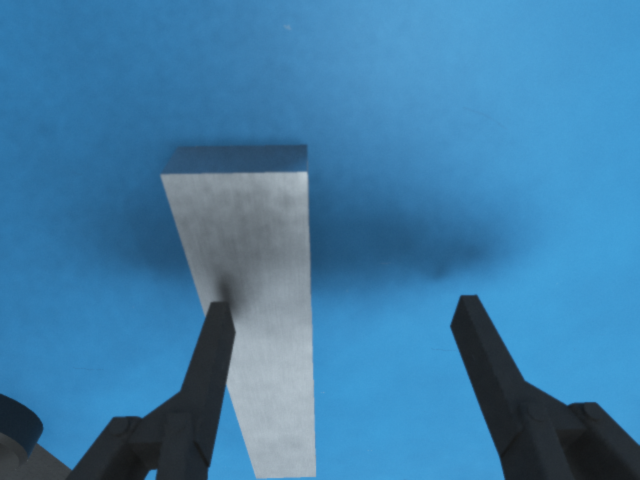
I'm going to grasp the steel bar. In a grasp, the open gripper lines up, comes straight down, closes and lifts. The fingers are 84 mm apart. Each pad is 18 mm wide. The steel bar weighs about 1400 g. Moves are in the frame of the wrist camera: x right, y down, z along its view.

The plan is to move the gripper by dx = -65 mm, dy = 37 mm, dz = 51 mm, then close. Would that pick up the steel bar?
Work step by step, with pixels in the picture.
Open fingertips: (129, 367) and (292, 363)
Their height above the table: 4 mm
Way in: a finger hits the steel bar at (291, 378).
Answer: No.

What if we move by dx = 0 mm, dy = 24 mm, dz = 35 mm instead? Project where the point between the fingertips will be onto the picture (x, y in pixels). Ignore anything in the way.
(339, 351)

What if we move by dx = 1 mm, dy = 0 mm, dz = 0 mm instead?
(346, 314)
